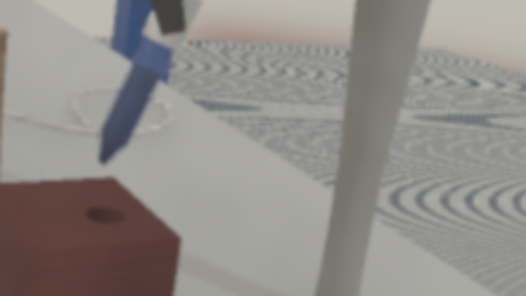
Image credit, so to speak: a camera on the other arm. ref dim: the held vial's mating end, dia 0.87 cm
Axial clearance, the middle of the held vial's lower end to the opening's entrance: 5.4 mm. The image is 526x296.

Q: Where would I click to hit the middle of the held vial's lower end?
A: (101, 164)
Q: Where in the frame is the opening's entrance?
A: (105, 215)
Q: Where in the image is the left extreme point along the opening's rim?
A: (84, 212)
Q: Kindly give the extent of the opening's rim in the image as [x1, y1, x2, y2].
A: [84, 206, 125, 224]
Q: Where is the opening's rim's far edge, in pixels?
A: (106, 207)
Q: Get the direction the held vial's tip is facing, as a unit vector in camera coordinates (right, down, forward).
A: [-0.42, 0.89, 0.16]
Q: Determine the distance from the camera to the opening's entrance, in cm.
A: 19.3 cm
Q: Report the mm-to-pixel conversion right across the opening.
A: 4.2
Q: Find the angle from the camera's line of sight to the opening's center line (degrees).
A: 67°
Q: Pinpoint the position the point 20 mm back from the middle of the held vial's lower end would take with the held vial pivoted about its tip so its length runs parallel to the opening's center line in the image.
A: (109, 90)
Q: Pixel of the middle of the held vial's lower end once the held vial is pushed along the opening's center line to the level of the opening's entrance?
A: (99, 184)
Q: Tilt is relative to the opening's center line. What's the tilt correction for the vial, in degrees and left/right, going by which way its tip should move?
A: 19° right
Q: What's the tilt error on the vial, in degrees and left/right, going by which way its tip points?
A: 19° left
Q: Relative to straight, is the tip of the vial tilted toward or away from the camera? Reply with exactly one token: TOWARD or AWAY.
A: TOWARD
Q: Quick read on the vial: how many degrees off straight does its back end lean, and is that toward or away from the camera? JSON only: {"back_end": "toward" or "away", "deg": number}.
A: {"back_end": "away", "deg": 4}
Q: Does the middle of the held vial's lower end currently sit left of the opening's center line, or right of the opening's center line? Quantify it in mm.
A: Left, 2.4 mm
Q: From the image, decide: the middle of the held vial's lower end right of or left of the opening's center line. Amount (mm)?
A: Left, 2.4 mm
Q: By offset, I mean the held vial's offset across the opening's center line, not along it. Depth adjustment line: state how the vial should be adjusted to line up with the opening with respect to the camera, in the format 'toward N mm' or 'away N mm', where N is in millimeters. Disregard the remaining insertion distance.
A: toward 19.6 mm
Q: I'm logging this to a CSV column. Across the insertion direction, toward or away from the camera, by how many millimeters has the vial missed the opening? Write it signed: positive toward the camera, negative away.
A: -19.6
